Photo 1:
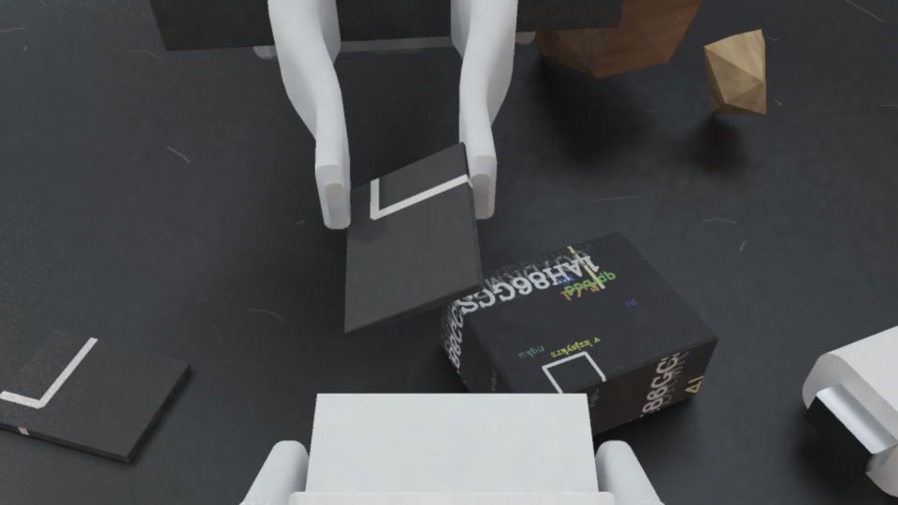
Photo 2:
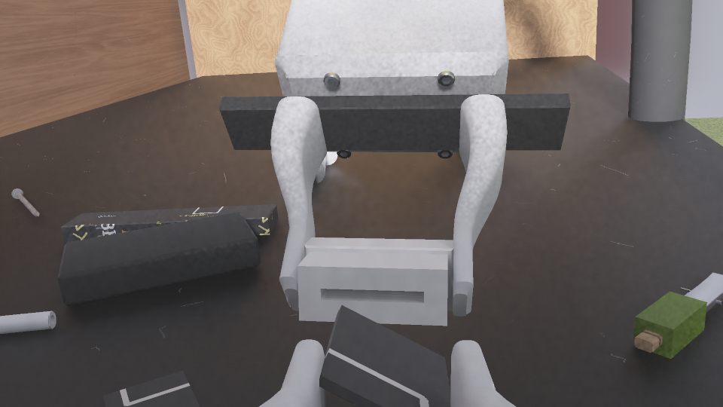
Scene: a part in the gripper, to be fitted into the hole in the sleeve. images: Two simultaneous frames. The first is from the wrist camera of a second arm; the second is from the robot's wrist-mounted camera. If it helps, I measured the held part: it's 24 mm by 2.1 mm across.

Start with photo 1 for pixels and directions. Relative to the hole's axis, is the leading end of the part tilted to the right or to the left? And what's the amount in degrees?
Right, 4°
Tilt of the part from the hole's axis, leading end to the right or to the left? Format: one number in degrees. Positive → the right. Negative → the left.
4
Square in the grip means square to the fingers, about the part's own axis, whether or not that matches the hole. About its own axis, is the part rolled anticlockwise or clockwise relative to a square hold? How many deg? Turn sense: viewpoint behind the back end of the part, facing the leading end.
Clockwise, 28°
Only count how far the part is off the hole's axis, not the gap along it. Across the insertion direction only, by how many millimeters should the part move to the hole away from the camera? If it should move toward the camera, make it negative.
-2 mm
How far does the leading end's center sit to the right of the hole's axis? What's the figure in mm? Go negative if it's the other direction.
-6
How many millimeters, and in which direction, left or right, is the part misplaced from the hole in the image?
6 mm, left
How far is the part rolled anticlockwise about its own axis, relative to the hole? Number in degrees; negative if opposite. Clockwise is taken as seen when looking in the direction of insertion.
-28
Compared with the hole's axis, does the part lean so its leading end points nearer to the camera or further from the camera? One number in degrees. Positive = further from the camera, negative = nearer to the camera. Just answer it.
-1
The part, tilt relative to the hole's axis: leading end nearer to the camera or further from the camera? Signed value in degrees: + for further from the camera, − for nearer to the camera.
-1
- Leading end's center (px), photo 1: (412, 312)
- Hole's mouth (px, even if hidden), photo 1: (451, 418)
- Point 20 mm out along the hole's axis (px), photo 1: (451, 301)
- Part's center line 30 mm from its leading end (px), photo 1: (407, 177)
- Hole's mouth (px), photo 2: (371, 295)
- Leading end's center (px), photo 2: (391, 335)
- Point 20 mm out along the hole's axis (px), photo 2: (360, 326)
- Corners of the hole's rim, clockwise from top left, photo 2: (320, 288), (424, 291), (424, 303), (320, 299)
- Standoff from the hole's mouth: 19 mm
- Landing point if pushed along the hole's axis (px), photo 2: (397, 304)
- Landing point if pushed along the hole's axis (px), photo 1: (408, 424)
